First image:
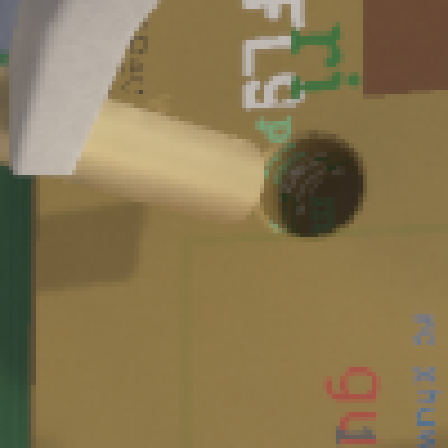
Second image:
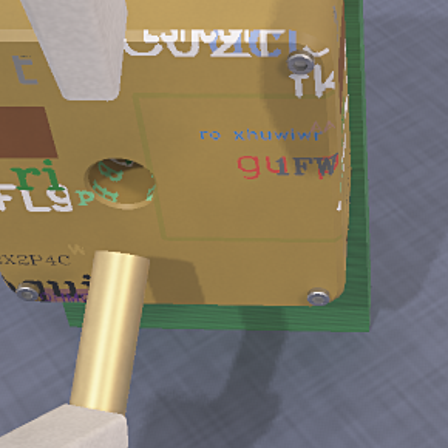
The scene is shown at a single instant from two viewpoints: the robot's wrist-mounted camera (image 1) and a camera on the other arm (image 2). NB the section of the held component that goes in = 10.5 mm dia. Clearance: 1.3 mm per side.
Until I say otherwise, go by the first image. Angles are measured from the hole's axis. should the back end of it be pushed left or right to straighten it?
right
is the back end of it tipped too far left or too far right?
left
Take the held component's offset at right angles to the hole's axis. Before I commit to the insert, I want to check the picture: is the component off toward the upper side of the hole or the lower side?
It's off toward the lower side in the picture.
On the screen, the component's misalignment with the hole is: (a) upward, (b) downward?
(b) downward
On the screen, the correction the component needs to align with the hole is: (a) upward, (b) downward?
(a) upward
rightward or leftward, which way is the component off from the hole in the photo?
leftward
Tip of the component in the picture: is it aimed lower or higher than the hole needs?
lower
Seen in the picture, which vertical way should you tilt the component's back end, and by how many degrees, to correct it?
Down, 8°
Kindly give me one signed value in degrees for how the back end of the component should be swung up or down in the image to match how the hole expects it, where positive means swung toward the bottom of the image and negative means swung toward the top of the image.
+8°
